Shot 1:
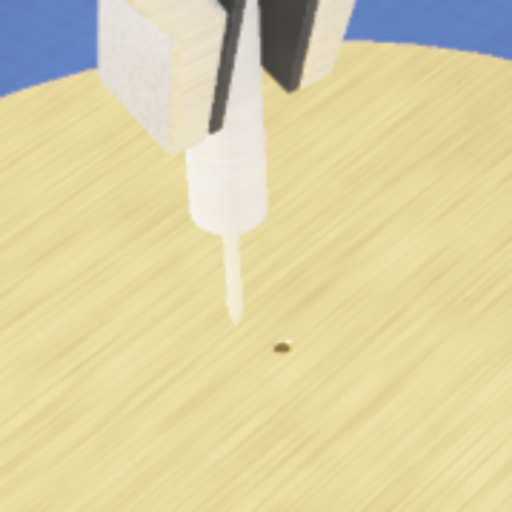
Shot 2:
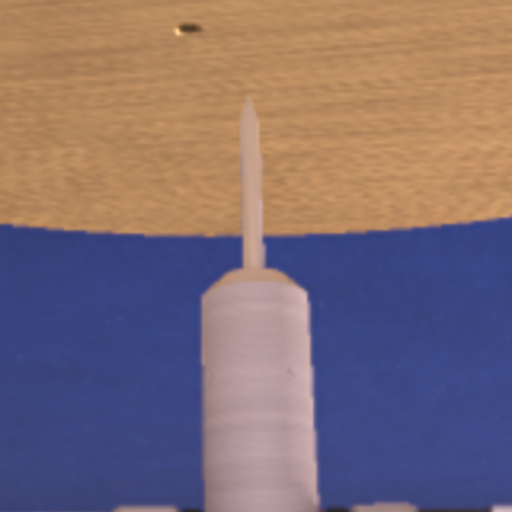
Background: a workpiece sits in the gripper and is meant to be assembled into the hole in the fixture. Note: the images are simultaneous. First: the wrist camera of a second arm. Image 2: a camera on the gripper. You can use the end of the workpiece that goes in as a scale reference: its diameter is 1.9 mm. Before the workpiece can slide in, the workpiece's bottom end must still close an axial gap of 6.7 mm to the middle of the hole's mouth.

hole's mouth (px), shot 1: [282, 347]
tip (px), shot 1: [236, 324]
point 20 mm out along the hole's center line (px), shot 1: [268, 232]
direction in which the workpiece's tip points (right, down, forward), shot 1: [-0.01, 0.73, 0.68]
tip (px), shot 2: [248, 97]
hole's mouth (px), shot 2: [188, 29]
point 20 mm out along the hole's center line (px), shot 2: [189, 222]
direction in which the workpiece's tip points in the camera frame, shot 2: [-0.02, -0.91, 0.41]
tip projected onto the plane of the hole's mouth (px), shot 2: [247, 35]
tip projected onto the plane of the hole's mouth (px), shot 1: [241, 361]
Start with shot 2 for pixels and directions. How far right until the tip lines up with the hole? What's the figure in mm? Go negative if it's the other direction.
-5.9
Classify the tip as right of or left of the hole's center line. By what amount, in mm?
right, 5.9 mm
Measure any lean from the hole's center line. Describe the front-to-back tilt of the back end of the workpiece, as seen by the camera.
Leaning toward the camera
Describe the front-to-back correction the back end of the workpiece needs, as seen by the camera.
Leaning away from the camera
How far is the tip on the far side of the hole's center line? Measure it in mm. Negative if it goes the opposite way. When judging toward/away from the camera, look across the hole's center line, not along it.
1.6
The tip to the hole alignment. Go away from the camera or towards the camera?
towards
